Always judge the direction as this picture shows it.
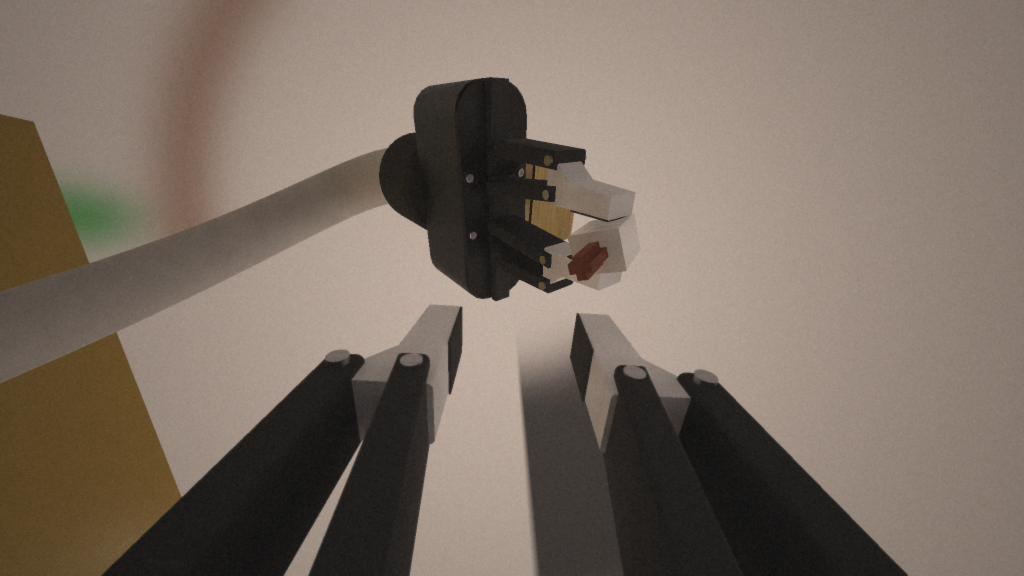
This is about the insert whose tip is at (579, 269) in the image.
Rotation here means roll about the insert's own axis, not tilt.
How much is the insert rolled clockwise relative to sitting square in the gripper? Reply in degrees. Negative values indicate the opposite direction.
-19
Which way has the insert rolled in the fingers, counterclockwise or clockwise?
counterclockwise
